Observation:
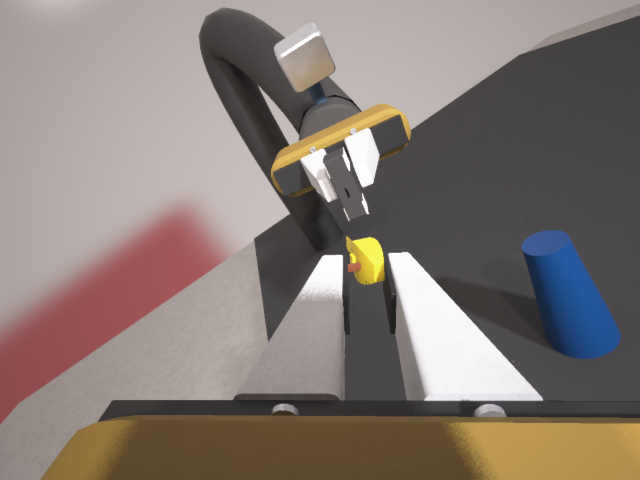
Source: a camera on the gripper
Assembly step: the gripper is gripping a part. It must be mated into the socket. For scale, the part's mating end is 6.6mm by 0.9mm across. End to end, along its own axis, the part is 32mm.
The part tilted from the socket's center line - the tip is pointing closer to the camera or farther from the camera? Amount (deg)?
farther, 8°

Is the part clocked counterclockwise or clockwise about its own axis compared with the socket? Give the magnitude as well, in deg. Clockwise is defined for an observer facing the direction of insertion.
clockwise, 20°

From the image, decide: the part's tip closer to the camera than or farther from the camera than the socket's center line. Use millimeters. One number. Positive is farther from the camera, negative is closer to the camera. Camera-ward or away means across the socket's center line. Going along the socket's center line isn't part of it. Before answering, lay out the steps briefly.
Tip at (347, 241), socket at (347, 192)
Gap along the axis ≈ 65.5 mm
Pushed straight in, it lands at (345, 187)
Its miss has a component of 5.8 px closer to the camera
Scale that way ≈ 1.6 px/mm
Offset = 5.8 / 1.6 = 3.6 mm
Final answer: -3.6
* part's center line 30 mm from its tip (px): (377, 270)
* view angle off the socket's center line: 21°
